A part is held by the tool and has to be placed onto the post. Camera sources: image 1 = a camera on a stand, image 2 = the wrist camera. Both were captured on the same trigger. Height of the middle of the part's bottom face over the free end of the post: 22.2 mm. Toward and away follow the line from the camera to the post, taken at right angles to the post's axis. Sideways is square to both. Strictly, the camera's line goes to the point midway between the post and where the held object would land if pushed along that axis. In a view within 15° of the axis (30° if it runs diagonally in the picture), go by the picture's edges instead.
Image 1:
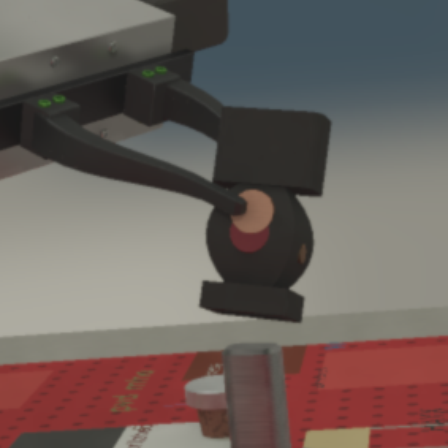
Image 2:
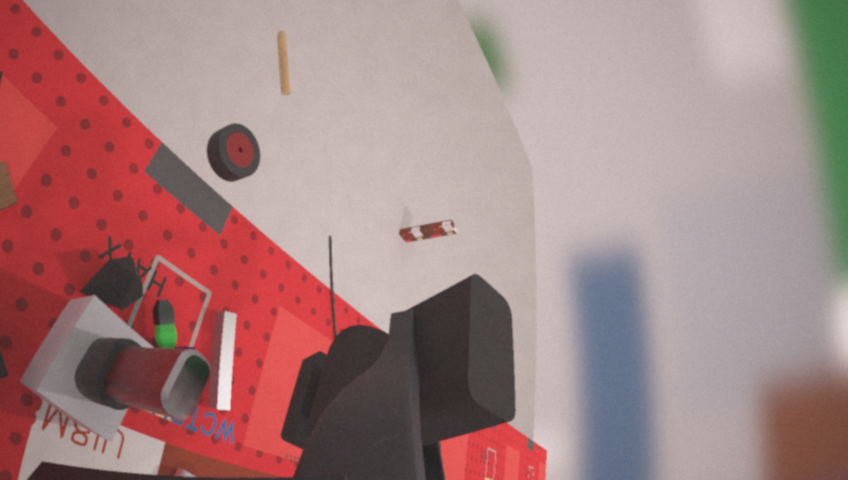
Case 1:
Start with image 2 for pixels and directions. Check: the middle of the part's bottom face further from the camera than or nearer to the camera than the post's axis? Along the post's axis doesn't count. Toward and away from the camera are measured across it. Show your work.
Image 2: leading end at (318, 410), post at (190, 384)
Image 1: leading end at (250, 315), post at (251, 345)
Let g be the gap along the axis, d the offset away from image 2's camera, and s the offset downward in image 2
s ≈ 4.1 mm
In image 2 it looks 49.4 mm out along the axis: 0.55 g + 0.83 d - 0.02 s = 49.4
In image 1 it looks 11.9 mm out along the axis: 0.98 g - 0.22 d - 0.02 s = 11.9
Solving: g = 22.3 mm, d = 44.8 mm
Answer: Further
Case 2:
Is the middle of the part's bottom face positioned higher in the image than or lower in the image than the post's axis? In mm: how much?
4.1 mm lower
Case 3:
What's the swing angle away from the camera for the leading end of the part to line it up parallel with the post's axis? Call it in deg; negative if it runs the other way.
-15
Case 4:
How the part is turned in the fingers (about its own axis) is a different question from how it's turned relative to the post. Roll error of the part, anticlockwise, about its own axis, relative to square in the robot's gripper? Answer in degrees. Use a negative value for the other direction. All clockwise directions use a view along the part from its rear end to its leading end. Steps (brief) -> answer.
Across its leading end, its midline runs from (308, 452) to (328, 372)
Square in the fingers, that would run from (292, 440) to (341, 384)
So it's rolled about 25° anticlockwise
Answer: +25
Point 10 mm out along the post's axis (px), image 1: (249, 322)
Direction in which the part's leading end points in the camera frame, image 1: [-0.13, 0.98, -0.13]
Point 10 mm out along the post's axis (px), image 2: (206, 386)
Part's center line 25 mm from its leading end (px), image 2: (360, 396)
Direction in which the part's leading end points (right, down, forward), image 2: [-0.72, 0.46, 0.51]
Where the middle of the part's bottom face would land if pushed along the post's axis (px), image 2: (277, 406)
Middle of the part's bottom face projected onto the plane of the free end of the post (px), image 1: (255, 370)
